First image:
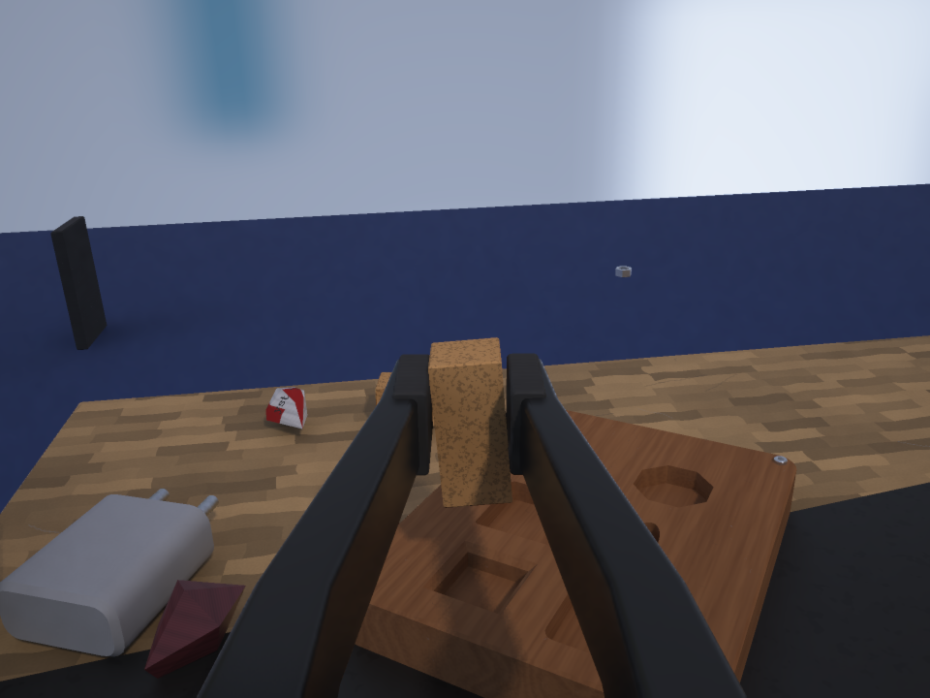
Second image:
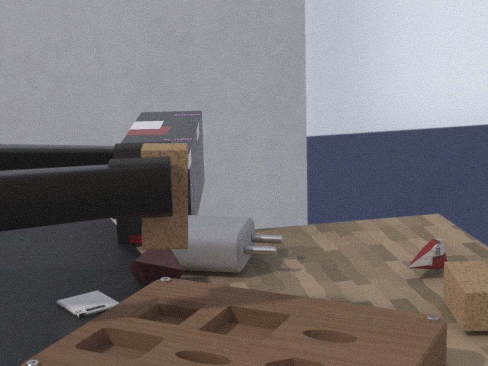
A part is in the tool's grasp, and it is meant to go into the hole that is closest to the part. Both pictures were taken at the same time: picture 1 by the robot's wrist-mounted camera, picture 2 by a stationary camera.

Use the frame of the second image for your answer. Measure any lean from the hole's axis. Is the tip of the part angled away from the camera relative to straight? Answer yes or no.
no
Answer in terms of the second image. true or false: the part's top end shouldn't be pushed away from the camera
true
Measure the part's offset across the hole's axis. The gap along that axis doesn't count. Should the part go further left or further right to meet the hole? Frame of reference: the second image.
left
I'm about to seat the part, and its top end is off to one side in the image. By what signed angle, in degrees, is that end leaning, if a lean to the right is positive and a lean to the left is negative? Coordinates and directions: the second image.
2°
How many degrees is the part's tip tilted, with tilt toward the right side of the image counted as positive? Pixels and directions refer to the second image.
-2°
